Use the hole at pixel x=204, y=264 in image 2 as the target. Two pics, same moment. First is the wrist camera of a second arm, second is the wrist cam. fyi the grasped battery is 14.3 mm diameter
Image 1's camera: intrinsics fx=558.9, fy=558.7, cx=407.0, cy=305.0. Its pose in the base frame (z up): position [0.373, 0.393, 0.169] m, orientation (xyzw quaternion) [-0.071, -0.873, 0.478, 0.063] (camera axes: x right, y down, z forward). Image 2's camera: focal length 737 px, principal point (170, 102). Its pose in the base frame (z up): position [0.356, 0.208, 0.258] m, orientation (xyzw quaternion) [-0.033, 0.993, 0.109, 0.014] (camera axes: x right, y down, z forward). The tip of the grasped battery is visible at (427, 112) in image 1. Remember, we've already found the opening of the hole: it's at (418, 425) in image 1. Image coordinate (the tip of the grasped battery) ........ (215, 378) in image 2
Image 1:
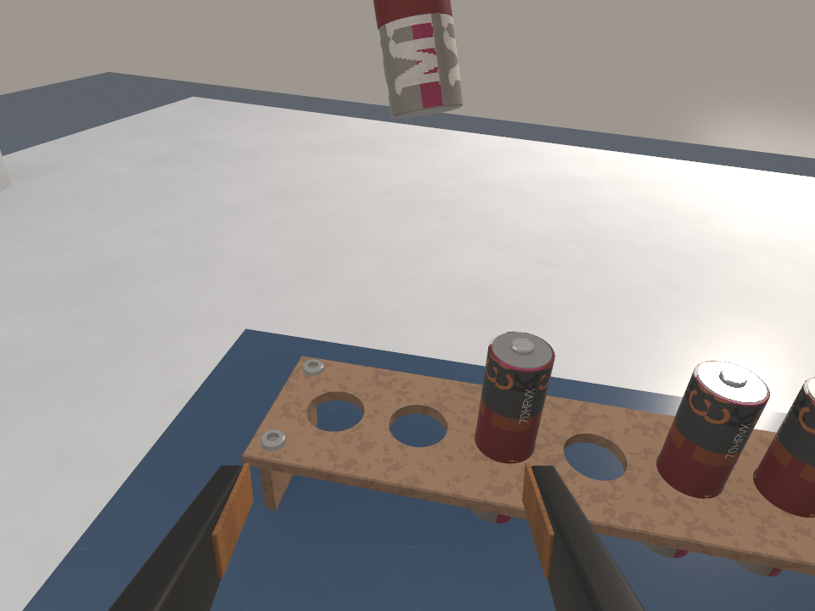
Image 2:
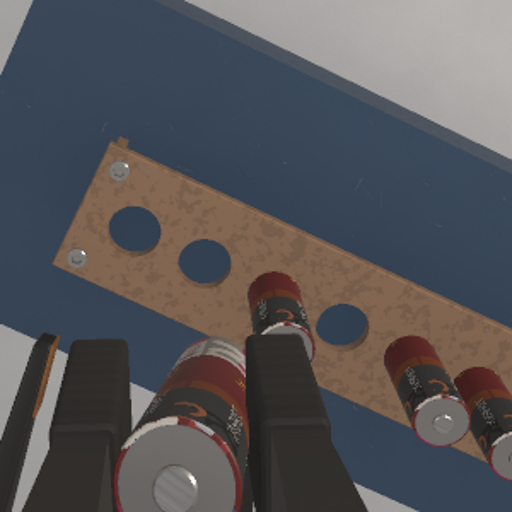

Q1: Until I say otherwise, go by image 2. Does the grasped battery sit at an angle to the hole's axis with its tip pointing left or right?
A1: right

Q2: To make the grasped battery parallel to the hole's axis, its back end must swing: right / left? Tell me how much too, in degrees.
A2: right, 6°

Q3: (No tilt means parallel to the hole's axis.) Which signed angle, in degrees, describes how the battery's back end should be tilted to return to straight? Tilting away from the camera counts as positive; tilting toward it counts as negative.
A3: +20°

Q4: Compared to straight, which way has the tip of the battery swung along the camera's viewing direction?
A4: Away from the camera

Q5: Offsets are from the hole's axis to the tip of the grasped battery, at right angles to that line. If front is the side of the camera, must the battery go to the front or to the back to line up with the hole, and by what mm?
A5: To the back, 12 mm.

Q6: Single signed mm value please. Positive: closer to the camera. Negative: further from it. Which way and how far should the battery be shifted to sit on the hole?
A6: -12
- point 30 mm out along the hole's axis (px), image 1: (425, 325)
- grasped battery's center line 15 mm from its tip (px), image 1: (415, 30)
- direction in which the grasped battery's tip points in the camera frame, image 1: [0.15, 0.96, 0.25]
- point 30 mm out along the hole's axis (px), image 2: (205, 318)
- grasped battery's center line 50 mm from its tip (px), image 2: (176, 487)
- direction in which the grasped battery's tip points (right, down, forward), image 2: [0.15, 0.13, 0.98]
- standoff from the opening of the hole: 72 mm
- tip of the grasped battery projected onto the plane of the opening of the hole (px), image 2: (209, 223)
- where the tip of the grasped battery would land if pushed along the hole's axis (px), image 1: (410, 392)

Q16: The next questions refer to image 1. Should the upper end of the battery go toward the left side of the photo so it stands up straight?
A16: No

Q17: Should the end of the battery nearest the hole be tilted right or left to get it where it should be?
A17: left

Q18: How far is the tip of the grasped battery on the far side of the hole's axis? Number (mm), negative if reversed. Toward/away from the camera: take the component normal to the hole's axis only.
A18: 12

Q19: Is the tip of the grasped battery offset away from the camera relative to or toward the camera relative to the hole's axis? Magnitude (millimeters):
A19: away, 12 mm
